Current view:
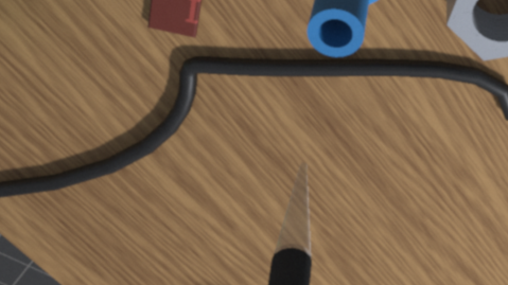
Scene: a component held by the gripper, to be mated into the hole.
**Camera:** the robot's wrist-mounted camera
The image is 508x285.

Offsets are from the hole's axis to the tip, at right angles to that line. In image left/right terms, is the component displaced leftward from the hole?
Yes
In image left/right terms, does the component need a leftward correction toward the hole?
No
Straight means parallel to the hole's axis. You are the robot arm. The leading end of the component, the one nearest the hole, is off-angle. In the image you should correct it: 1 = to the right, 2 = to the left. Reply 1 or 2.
1
